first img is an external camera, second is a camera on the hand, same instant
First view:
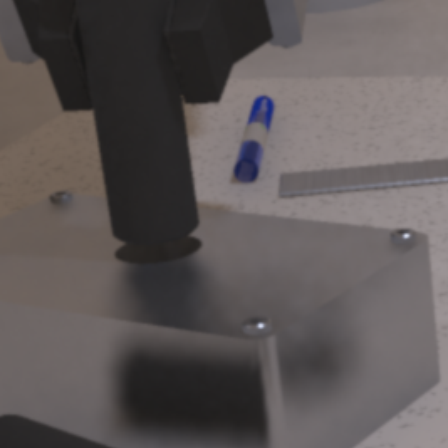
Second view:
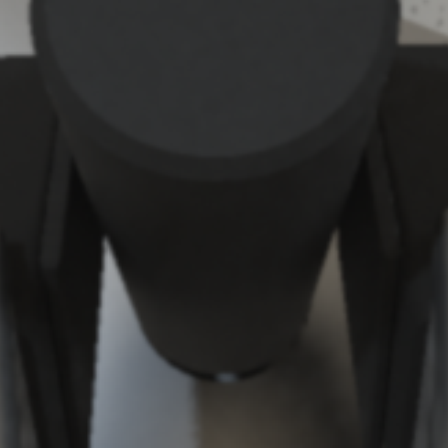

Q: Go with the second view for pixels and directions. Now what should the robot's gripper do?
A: It's lined up and straight, so guide it straight in.
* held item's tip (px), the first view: [156, 231]
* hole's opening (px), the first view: [158, 248]
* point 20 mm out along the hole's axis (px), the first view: [146, 166]
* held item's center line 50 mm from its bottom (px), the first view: [125, 17]
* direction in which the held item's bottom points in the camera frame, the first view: [0.08, 0.92, 0.39]
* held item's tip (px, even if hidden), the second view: [221, 280]
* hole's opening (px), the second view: [222, 288]
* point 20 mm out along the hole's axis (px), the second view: [221, 248]
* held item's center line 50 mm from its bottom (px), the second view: [218, 138]
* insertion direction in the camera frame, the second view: [0.00, 0.42, 0.91]
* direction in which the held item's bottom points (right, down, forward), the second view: [0.00, 0.42, 0.91]
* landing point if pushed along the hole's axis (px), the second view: [221, 288]
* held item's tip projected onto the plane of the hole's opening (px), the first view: [159, 248]
